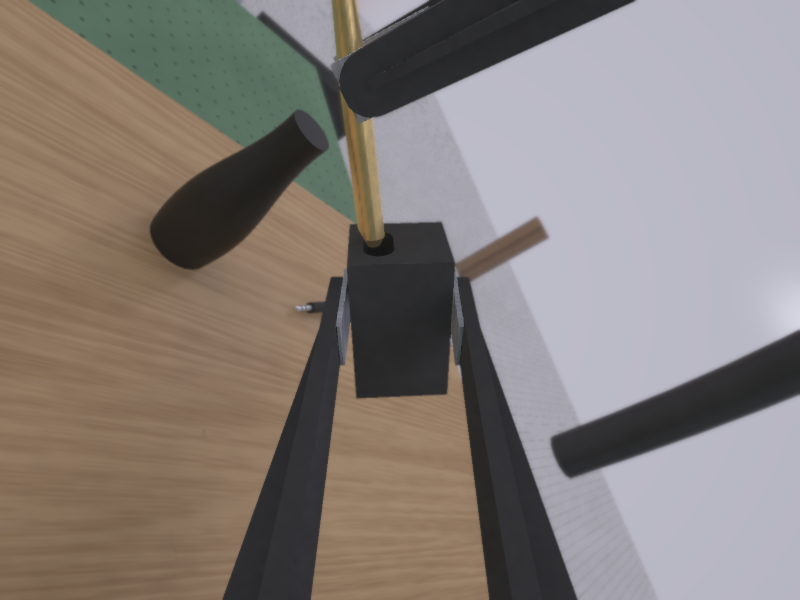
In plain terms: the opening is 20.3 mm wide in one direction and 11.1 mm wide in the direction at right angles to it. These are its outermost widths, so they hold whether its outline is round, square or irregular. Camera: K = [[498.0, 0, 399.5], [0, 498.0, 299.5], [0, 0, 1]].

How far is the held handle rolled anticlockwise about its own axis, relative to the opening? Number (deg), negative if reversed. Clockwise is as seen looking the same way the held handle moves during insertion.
12.9

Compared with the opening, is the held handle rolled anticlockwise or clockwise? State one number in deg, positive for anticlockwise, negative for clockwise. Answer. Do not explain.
12.9

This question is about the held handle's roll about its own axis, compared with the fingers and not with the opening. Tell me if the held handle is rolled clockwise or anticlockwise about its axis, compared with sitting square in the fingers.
anticlockwise

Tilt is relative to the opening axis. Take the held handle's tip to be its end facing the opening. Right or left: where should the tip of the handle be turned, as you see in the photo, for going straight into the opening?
left

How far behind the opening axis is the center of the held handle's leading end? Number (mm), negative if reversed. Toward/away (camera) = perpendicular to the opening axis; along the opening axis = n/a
1

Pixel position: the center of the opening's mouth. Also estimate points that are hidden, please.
(378,243)

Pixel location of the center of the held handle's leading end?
(372,241)

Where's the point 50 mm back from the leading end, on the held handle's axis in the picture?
(354,94)

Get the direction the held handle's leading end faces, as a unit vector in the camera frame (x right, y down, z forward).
[0.08, 0.85, 0.52]

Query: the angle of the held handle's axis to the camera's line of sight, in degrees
65.8°

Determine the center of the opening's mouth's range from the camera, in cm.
18.1 cm

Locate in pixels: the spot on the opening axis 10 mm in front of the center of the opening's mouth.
(377,217)

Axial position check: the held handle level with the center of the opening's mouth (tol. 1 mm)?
yes

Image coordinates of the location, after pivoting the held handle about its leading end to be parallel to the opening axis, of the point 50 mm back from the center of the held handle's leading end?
(366,94)

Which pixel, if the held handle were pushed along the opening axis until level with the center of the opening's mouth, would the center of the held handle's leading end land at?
(372,242)
